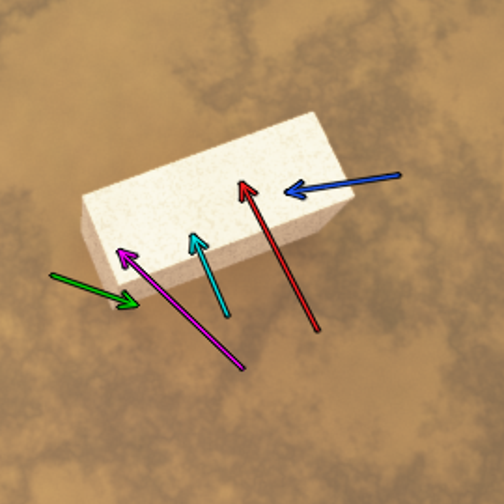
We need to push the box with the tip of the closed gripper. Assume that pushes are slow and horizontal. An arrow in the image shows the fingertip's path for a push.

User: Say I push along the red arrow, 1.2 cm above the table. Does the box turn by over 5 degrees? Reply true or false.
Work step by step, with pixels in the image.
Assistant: The push goes from (317, 330) to (241, 183).
In the image, it goes mostly up.
The center of mass is at (208, 215). Projected to the push's height, it's at (203, 223).
The push's line passes right of the center of mass.
Pushing up, right of the center of mass, turns it counterclockwise.
Answer: true
